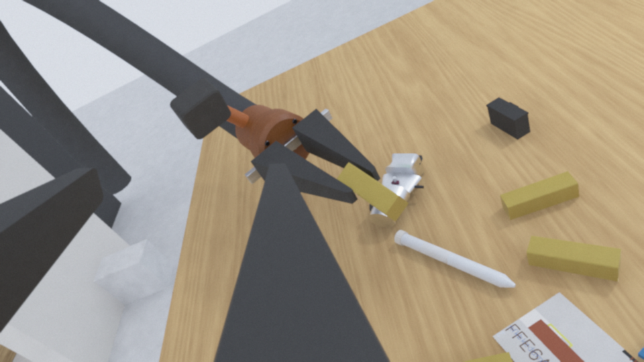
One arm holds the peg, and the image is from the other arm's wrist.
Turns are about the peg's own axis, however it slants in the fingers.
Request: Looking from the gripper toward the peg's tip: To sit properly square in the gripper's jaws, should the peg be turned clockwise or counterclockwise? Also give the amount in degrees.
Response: 21 deg counterclockwise

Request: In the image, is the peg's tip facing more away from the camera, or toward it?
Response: toward
